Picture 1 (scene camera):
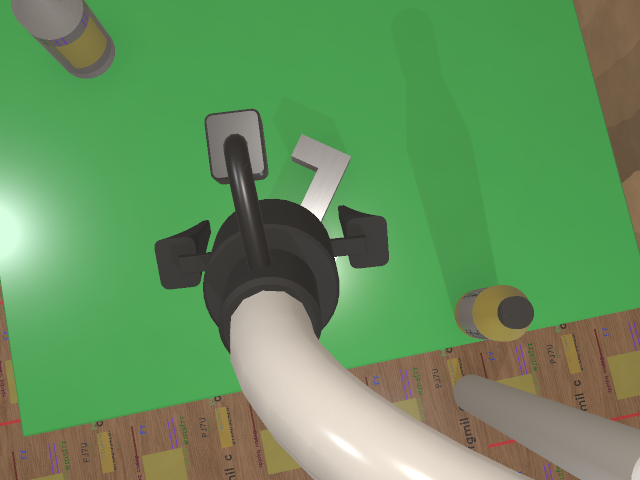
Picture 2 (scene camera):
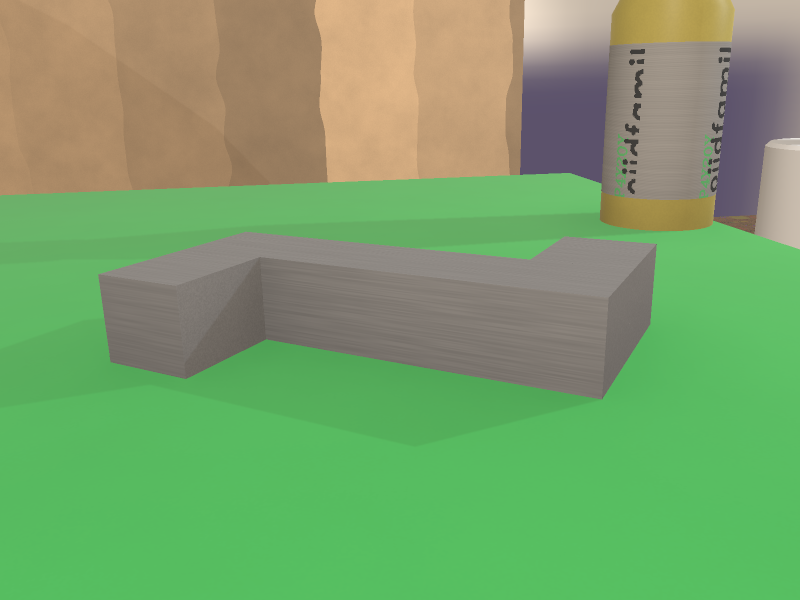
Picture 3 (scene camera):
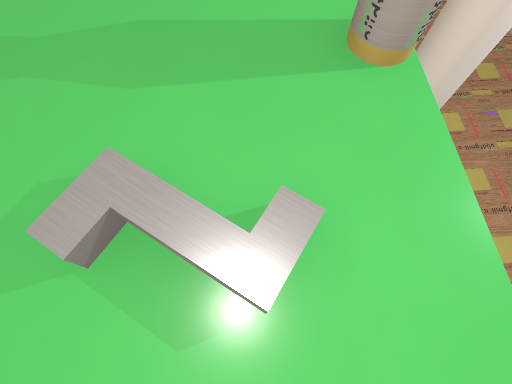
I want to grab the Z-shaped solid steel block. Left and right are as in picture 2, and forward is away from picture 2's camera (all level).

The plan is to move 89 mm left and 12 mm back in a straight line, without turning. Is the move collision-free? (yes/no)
yes
